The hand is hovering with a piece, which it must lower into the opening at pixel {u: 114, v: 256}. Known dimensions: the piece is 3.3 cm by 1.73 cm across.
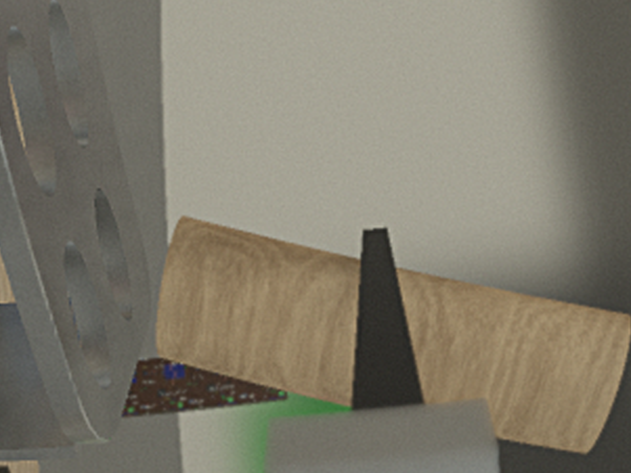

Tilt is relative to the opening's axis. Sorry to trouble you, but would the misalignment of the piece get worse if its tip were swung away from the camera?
Yes

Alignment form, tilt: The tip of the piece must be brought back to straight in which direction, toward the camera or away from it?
The tip must be brought back 1.7° toward the camera.

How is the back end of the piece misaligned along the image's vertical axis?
Tilted down

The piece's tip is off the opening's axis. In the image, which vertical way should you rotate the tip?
Down

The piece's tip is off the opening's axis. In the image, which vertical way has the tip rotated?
Up

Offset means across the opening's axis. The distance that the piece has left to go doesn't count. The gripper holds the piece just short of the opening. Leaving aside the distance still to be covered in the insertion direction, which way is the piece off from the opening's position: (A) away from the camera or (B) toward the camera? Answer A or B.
B

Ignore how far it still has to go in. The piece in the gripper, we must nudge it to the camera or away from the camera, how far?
Away from the camera, 22 mm.

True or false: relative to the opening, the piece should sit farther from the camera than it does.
True

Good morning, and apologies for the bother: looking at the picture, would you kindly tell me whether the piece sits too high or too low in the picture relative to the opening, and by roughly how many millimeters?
Too low, by 8 mm

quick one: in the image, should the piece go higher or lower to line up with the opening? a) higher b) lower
a
